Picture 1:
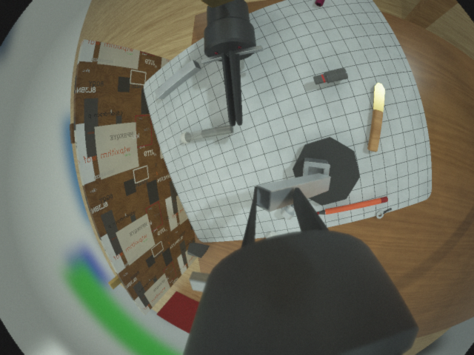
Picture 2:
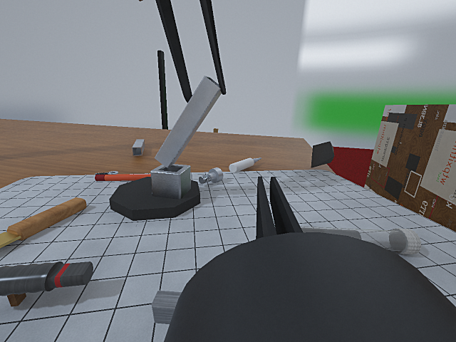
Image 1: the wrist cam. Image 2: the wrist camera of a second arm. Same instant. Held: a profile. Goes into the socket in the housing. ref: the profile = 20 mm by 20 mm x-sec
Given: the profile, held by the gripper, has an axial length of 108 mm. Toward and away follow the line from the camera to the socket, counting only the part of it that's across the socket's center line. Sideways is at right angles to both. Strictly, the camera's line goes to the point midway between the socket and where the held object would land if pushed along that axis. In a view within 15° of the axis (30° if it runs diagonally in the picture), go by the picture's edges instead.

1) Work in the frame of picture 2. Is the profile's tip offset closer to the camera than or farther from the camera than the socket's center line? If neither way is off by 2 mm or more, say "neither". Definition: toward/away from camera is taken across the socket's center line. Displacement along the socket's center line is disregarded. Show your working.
Picture 2: tip at (164, 160), socket at (171, 168)
Picture 1: tip at (323, 181), socket at (315, 175)
Let g be the gap along the axis, d the offset away from picture 2's camera, and s the offset to the right in picture 2
s ≈ -7.0 mm
In picture 2 it looks 9.5 mm out along the axis: 0.96 g + 0.29 d = 9.5
In picture 1 it looks 10.1 mm out along the axis: 0.27 g + 0.95 d + 0.15 s = 10.1
Solving: g = 6.9 mm, d = 9.8 mm
So: farther

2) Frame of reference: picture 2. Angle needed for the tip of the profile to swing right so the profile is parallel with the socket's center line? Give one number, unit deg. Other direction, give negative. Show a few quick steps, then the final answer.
Tip at (164, 160)
50 mm back along its center line: (185, 128)
If it were straight, that would be at (162, 118)
The difference has a component of 22.6 px right
At about 0.91 px/mm, that's 22.6 / 0.91 = 24.8 mm
Its back end leans asin(24.8 / 50) = 30° that way, so its tip points left
So: 30

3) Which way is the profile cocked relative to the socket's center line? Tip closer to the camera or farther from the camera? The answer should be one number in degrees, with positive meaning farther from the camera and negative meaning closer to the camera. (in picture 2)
20

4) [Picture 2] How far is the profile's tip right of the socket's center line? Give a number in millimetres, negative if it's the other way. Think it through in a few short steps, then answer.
Tip at (164, 160), socket at (171, 168)
Gap along the axis ≈ 7.0 mm
Pushed straight in, it lands at (165, 166)
Its miss has a component of 6.1 px left
Scale that way ≈ 0.86 px/mm
Offset = 6.1 / 0.86 = 7.1 mm
So: -7.1
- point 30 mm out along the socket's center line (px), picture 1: (317, 182)
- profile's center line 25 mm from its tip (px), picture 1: (313, 184)
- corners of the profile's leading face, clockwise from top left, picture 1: (318, 172), (330, 176), (328, 191), (316, 187)
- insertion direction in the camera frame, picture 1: [0.33, -0.30, 0.89]
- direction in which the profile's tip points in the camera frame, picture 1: [0.82, -0.14, 0.56]
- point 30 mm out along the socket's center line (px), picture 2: (170, 143)
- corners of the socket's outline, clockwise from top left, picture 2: (159, 170), (167, 165), (182, 166), (176, 171)
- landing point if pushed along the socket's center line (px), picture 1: (322, 180)
